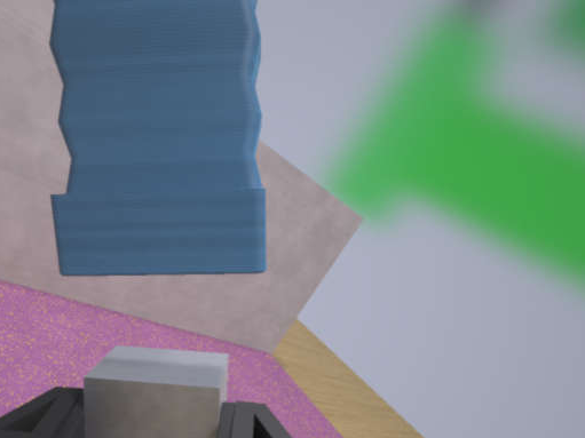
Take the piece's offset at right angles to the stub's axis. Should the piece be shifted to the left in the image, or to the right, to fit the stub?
It should be shifted to the left.

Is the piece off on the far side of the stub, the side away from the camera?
No

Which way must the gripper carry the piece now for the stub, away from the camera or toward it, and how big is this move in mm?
Away from the camera, 4 mm.

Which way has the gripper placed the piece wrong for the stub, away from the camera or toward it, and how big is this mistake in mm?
Toward the camera, 4 mm.

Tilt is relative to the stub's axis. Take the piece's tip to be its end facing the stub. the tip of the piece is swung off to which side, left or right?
right

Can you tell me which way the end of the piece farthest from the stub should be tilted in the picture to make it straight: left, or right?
Right

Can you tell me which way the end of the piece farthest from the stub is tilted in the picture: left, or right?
Left
